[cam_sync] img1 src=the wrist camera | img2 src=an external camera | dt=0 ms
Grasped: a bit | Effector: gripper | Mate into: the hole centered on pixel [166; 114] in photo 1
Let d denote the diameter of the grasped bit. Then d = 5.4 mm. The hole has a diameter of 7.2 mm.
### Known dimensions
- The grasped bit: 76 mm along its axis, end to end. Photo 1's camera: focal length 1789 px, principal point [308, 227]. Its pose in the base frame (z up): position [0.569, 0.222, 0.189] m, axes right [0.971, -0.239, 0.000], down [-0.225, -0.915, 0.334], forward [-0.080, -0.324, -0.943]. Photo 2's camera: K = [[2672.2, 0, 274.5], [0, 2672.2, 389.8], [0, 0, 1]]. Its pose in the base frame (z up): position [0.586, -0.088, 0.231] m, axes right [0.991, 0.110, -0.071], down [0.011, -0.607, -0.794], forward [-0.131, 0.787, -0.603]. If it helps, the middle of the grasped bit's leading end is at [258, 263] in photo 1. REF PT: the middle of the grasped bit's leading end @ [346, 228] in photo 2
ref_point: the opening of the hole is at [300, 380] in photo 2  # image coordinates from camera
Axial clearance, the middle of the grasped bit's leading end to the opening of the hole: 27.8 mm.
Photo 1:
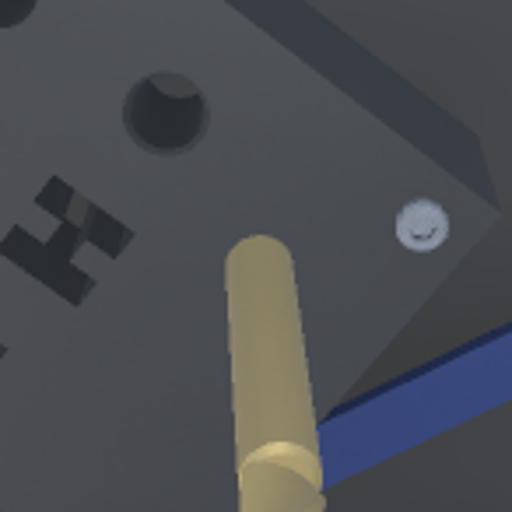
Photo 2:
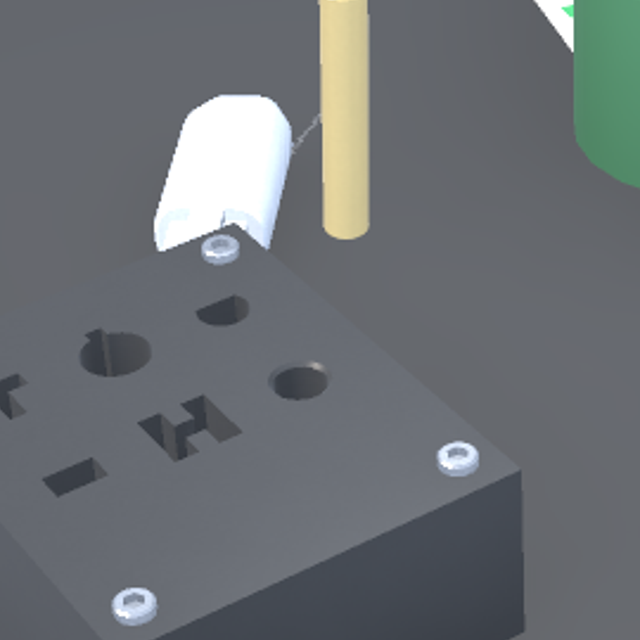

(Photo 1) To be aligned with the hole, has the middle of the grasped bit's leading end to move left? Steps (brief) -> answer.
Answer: Leading end at [258, 263], hole at [166, 114]
Gap along the axis ≈ 27.8 mm
Pushed straight in, it lands at [266, 160]
Its miss has a component of 106.5 px right
Scale that way ≈ 10.57 px/mm
Offset = 106.5 / 10.57 = 10.1 mm
Answer: Yes
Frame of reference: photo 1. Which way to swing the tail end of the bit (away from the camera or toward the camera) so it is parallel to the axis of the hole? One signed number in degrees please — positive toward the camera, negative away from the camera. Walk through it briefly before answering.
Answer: Leading end at [258, 263]
30 mm back along its center line: [277, 450]
If it were straight, that would be at [246, 427]
The difference has a component of 18.3 px away from the camera
At about 13.94 px/mm, that's 18.3 / 13.94 = 1.3 mm
Its tail end leans asin(1.3 / 30) = 2° that way, so its leading end points toward the camera
Answer: 2
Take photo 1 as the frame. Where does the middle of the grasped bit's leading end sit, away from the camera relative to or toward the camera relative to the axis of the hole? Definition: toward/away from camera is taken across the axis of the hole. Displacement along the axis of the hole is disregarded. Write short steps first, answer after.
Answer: Photo 1: leading end at [258, 263], hole at [166, 114]
Photo 2: leading end at [346, 228], hole at [300, 380]
Let g be the gap along the axis, d the offset away from photo 1's camera, and s the offset to the right in photo 1
s ≈ 10.1 mm
In photo 1 it looks 9.6 mm out along the axis: 0.28 g + 0.95 d - 0.1 s = 9.6
In photo 2 it looks 17.5 mm out along the axis: 0.8 g - 0.51 d - 0.32 s = 17.5
Solving: g = 27.8 mm, d = 3.0 mm
Answer: Away
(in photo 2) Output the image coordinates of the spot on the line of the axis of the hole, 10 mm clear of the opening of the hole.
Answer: [294, 316]
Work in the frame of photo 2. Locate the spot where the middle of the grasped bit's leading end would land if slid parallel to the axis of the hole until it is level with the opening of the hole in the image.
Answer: [358, 413]
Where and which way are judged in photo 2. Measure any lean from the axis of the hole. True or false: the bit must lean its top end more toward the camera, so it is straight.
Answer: False
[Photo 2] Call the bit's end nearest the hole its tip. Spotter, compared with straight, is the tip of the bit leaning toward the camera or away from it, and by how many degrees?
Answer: Away from the camera, 4°
